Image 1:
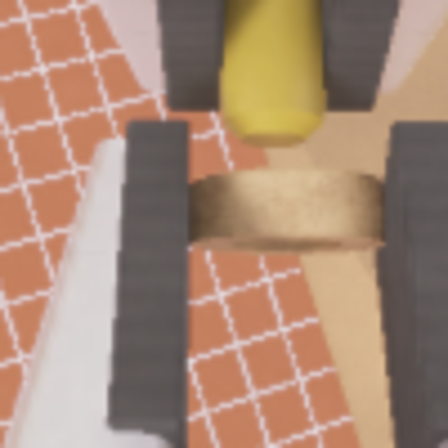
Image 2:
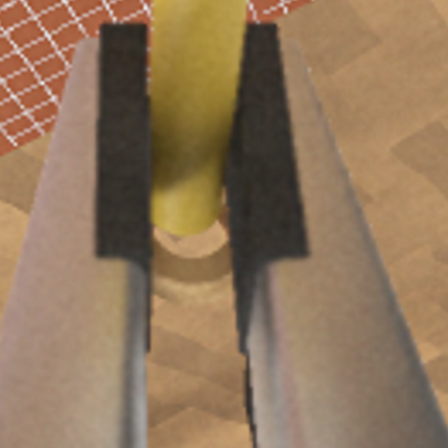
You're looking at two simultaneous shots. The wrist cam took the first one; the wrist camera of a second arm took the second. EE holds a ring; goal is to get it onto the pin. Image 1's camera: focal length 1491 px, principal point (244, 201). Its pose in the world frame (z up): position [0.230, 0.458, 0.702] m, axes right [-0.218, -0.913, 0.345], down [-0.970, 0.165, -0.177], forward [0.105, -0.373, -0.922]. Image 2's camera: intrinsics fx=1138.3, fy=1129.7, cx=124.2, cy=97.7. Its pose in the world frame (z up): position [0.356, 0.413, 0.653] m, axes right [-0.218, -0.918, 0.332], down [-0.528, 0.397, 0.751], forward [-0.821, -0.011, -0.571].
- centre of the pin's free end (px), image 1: (273, 140)
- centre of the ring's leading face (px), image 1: (286, 182)
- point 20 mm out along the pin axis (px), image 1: (273, 393)
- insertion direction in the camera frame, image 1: [0.00, -0.98, 0.22]
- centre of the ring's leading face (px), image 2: (191, 222)
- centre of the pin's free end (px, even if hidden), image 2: (183, 211)
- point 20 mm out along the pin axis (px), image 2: (175, 301)
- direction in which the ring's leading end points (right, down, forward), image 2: [0.00, -0.56, -0.83]
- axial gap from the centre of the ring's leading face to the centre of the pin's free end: 3 mm
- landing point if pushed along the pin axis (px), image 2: (192, 206)
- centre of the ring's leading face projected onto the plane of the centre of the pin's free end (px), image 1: (286, 142)

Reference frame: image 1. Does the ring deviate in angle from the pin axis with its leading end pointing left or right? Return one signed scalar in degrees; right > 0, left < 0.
0

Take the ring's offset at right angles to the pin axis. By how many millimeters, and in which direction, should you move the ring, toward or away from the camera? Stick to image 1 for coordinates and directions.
1 mm toward the camera

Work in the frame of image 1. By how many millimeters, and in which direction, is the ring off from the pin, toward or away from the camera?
1 mm away from the camera

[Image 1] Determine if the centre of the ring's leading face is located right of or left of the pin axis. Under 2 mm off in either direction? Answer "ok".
ok

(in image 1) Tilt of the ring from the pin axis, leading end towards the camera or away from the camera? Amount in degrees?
5° towards

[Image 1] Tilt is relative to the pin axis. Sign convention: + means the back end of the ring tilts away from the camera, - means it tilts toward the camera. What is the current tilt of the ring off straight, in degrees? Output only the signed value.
+5

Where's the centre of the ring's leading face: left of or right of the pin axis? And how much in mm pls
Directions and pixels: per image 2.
1 mm right
